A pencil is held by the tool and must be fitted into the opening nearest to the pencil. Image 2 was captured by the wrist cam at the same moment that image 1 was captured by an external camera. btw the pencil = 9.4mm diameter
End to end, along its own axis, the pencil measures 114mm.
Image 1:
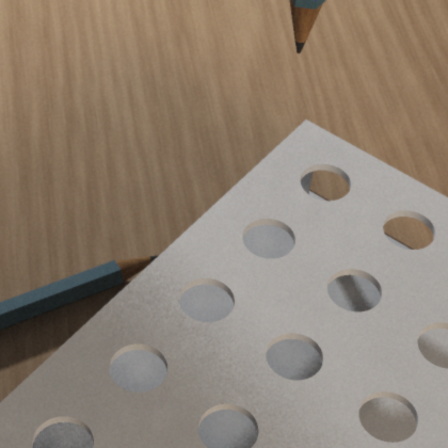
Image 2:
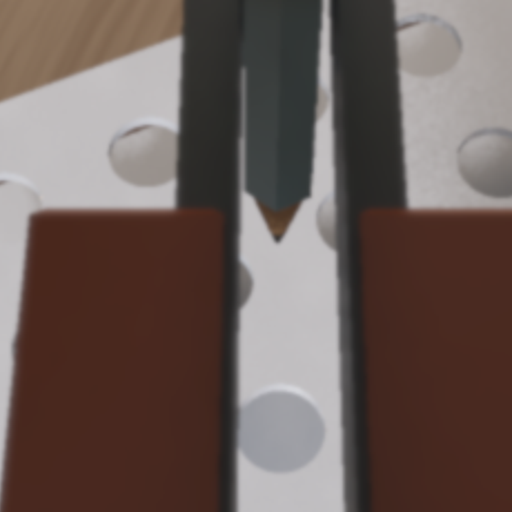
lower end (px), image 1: x=298, y=52
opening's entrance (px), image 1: x=268, y=238
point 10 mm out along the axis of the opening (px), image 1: x=272, y=214
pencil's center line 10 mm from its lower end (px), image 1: x=303, y=18
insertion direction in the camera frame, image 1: [-0.05, 0.64, 0.76]
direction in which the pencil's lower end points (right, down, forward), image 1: [-0.05, 0.64, 0.76]
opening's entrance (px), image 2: x=280, y=427
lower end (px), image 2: x=277, y=240
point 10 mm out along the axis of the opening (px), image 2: x=280, y=403
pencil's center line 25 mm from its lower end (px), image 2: x=280, y=140
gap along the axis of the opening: 66 mm
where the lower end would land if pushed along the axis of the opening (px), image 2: x=274, y=431
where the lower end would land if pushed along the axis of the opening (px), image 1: x=270, y=235
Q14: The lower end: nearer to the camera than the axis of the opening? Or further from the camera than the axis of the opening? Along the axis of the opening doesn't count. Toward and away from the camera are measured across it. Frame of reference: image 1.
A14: further
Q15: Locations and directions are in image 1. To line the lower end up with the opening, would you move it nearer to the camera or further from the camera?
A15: nearer
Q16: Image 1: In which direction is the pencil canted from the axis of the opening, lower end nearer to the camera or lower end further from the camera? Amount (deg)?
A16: 0 degrees
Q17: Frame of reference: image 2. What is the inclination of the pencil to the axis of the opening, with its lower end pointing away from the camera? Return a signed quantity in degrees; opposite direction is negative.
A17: 0
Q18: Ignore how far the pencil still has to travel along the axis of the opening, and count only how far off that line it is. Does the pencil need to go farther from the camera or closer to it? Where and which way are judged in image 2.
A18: Farther from the camera, by 1 mm.
